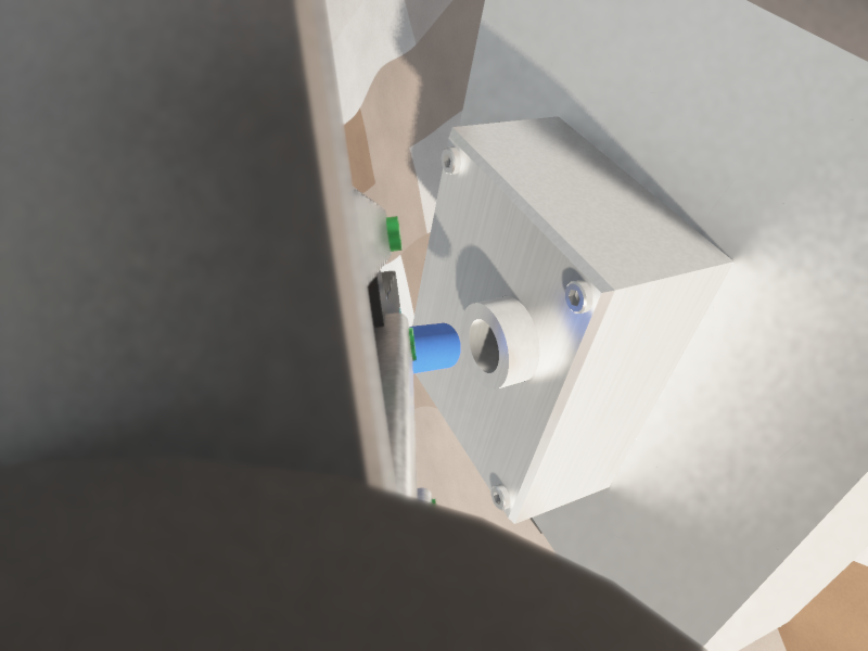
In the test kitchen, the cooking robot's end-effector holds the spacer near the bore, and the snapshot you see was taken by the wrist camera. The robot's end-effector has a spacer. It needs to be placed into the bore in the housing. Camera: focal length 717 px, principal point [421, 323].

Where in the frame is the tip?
[444, 345]
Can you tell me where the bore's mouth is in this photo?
[483, 346]
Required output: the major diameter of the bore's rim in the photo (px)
55
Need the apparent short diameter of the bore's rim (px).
27
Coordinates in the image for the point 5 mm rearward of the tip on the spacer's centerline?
[428, 347]
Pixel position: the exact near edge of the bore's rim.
[497, 343]
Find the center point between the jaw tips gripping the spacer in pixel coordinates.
[373, 345]
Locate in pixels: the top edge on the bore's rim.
[476, 319]
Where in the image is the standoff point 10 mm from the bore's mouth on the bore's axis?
[444, 356]
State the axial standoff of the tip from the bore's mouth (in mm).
7
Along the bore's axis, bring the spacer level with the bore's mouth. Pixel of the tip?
[470, 339]
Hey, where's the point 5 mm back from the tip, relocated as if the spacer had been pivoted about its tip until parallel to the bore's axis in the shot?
[425, 350]
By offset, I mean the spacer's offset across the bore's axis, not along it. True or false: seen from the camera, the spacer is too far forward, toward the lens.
False
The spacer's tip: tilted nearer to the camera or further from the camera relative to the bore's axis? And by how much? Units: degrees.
17 deg further
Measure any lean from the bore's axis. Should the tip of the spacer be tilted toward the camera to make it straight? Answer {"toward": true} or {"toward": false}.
{"toward": true}
